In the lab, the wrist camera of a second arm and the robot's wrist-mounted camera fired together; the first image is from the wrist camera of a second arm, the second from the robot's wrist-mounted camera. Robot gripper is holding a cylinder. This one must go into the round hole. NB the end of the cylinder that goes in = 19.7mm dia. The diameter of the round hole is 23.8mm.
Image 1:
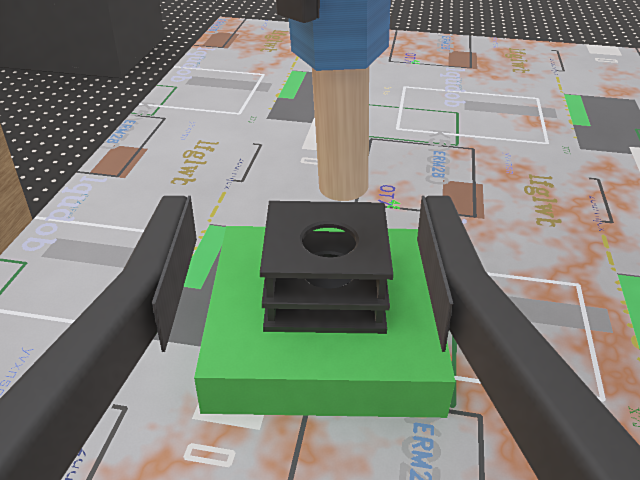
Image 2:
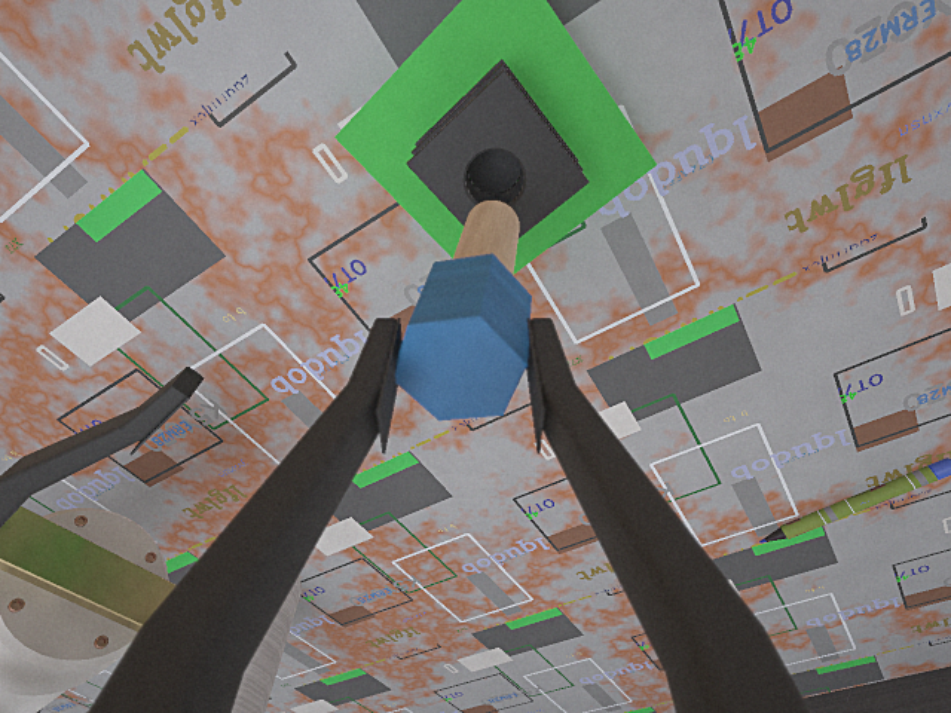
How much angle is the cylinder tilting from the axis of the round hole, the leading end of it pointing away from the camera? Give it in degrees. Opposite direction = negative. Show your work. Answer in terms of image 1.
If it were straight, the cylinder would be seen about 57° from end-on
It's seen about 52° from end-on
Its tail end leans 57 - 52 = 5° towards the camera, so its leading end points away from the camera
Final answer: 5

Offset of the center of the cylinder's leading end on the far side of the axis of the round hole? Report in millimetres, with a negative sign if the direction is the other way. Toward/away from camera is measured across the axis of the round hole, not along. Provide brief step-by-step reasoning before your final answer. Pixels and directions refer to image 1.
Image 1: leading end at (343, 185), round hole at (329, 238)
Image 2: leading end at (492, 226), round hole at (494, 180)
Let g be the gap along the axis, d the offset away from image 1's camera, and s the offset to the right in image 1
s ≈ 5.1 mm
In image 1 it looks 21.2 mm out along the axis: 0.79 g + 0.61 d - 0.01 s = 21.2
In image 2 it looks -1.3 mm across the axis (right is positive): 0.8 d + 0.6 s = -1.3
Solving: g = 31.1 mm, d = -5.4 mm
Final answer: -5.4
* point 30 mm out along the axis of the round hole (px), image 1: (331, 180)
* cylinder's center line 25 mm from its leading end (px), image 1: (342, 131)
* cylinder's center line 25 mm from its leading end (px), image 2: (485, 255)
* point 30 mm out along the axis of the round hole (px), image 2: (495, 205)
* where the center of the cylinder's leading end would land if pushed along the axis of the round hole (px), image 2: (492, 198)
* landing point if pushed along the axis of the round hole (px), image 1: (341, 246)

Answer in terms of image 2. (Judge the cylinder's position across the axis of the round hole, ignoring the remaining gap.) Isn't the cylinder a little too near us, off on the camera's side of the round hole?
No

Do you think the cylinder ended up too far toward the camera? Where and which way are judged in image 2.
No

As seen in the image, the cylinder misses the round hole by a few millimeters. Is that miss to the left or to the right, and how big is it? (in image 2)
To the left, 1.2 mm

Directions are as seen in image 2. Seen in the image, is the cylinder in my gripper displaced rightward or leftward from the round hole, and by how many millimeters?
Leftward, 1.2 mm
